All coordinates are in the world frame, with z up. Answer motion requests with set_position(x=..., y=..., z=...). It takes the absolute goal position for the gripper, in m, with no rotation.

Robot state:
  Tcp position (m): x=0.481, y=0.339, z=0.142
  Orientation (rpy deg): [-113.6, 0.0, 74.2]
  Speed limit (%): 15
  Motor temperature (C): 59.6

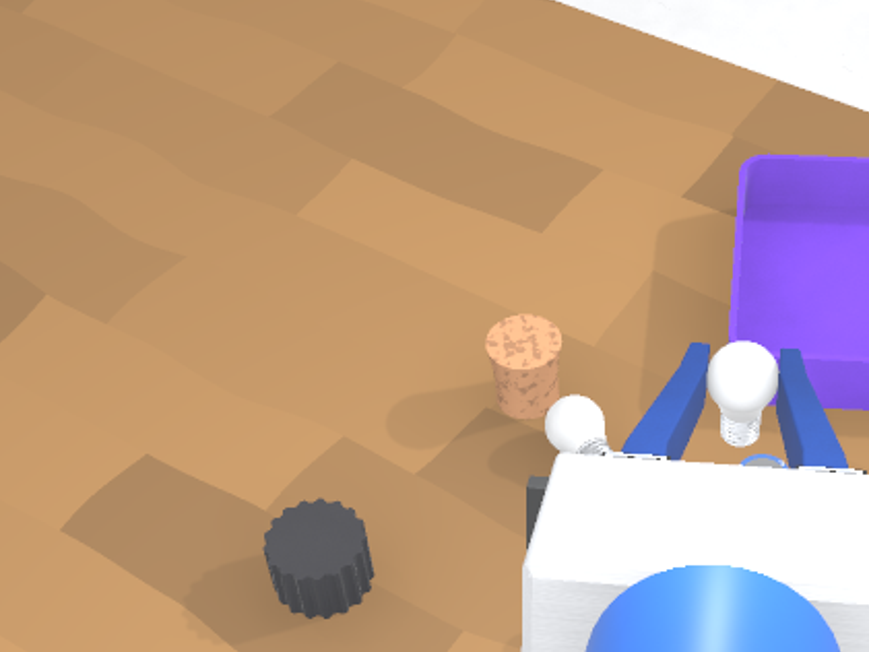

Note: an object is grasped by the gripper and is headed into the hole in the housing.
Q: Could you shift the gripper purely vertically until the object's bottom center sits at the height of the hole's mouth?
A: set_position(x=0.481, y=0.339, z=0.125)

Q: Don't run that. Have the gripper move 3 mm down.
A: set_position(x=0.481, y=0.339, z=0.139)
